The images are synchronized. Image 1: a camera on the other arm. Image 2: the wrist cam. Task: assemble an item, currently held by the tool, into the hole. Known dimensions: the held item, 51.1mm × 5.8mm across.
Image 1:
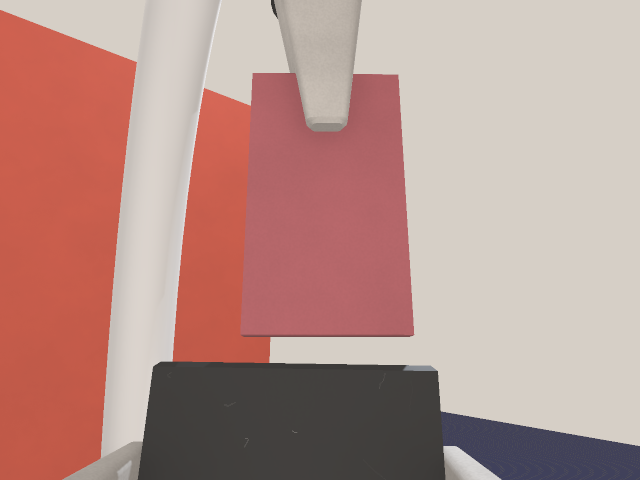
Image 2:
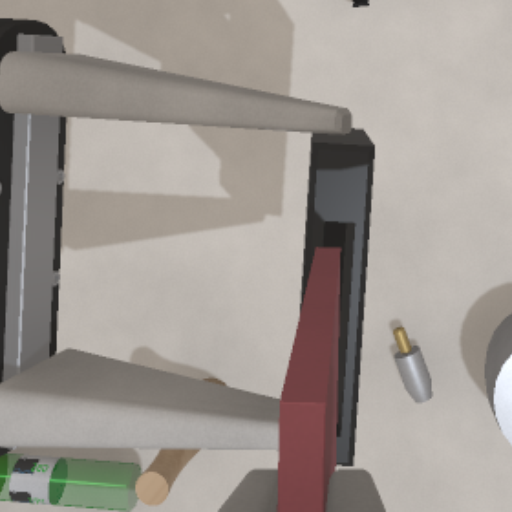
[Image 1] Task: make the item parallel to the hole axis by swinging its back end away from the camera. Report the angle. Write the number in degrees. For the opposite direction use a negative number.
3

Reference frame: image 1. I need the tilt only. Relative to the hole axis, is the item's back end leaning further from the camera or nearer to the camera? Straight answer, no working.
Nearer

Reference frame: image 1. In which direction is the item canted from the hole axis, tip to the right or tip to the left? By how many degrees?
1° right

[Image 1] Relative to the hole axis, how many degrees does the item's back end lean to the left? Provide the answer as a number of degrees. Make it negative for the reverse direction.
1

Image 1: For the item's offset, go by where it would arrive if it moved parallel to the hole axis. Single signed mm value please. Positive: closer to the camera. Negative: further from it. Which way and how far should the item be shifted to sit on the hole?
-1.6

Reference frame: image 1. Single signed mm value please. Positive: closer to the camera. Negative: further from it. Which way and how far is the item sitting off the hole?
1.6

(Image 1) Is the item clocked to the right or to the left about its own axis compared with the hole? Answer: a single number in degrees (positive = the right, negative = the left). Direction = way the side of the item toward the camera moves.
3

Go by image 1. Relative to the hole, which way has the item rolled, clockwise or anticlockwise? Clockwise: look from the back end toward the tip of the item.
Anticlockwise

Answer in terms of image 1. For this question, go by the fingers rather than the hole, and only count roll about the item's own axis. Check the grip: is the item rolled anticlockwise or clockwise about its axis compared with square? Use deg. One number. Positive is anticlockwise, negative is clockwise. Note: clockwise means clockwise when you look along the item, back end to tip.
-2
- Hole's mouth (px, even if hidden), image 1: [314, 365]
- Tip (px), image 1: [327, 336]
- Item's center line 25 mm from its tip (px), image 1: [326, 255]
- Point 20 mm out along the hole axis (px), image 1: [315, 299]
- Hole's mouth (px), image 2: [332, 329]
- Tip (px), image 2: [326, 356]
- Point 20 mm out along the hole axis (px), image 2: [335, 359]
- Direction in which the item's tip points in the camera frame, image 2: [0.02, 0.00, 1.00]
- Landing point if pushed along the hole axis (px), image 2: [325, 343]
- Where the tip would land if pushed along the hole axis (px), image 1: [326, 365]

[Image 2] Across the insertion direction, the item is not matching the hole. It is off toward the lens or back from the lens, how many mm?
Back from the lens, 3.4 mm.

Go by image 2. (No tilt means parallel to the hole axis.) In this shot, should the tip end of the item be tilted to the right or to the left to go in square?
It should be tilted to the left.
